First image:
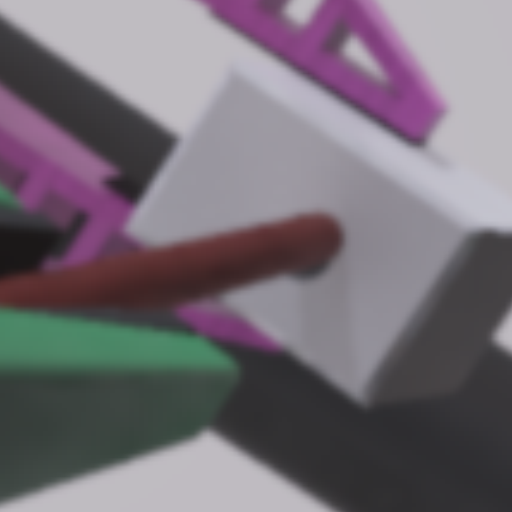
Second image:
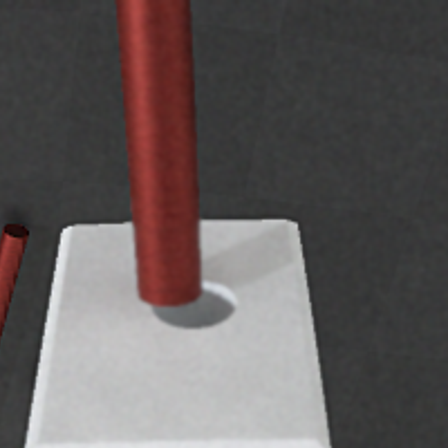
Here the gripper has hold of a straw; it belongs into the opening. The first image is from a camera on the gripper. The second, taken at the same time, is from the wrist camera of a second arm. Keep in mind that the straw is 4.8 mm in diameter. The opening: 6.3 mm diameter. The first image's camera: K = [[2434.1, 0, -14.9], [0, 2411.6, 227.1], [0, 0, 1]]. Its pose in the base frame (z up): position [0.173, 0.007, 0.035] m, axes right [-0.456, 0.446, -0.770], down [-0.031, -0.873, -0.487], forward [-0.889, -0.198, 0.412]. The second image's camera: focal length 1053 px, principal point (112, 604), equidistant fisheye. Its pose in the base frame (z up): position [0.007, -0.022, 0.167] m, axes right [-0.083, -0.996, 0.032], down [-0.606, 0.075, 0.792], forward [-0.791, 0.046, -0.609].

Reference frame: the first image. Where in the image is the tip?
(318, 237)

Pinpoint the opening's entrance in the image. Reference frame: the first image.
(301, 247)

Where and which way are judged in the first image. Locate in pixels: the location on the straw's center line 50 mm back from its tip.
(171, 276)

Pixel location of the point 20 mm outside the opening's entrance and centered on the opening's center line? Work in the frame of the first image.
(224, 244)

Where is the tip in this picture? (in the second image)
(169, 292)

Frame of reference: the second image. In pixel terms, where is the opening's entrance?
(193, 303)

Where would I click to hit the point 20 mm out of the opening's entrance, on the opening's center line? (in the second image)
(181, 53)

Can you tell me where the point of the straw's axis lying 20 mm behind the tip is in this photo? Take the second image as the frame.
(154, 31)

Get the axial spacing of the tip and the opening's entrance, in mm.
0.5 mm

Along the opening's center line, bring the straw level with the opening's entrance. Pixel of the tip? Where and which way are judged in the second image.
(170, 297)

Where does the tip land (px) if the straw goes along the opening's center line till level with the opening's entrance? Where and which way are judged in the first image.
(320, 237)

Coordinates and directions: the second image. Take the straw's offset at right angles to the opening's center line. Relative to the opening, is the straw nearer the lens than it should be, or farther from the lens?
Farther

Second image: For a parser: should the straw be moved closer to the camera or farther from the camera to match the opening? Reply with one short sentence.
It should be moved closer to the camera.

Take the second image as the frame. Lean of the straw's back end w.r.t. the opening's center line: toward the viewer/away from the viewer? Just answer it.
Away

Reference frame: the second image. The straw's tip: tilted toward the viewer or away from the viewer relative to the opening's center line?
Toward

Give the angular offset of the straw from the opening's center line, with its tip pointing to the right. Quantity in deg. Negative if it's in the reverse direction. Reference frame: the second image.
-0.3
